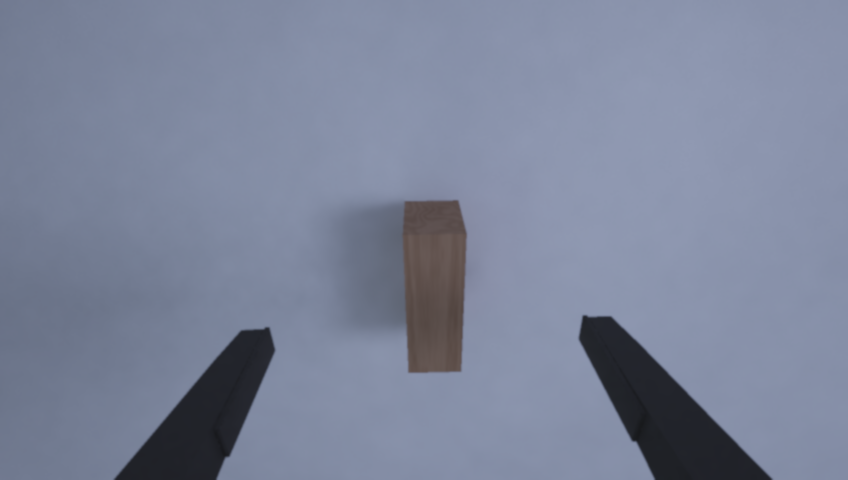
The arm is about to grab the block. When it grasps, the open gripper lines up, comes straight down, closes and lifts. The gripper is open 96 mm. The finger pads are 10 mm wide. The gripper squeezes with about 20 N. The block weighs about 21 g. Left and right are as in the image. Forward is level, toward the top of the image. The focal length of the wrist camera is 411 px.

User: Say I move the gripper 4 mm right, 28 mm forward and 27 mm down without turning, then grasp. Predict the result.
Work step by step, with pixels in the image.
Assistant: Open fingertips: [297, 220] and [578, 210]
Their height above the table: 17 mm
Way in: clear.
The fingers overlap it by 11 mm from their tips.
Width at the pads: 19 mm
Once gripped, the pads press on it head-on.
Weight: about 21 g
Center of mass: [433, 287], 29 mm horizontally from the middle of where it's gripped
The pads can hold that.
Answer: It's held firmly, and lifts cleanly.
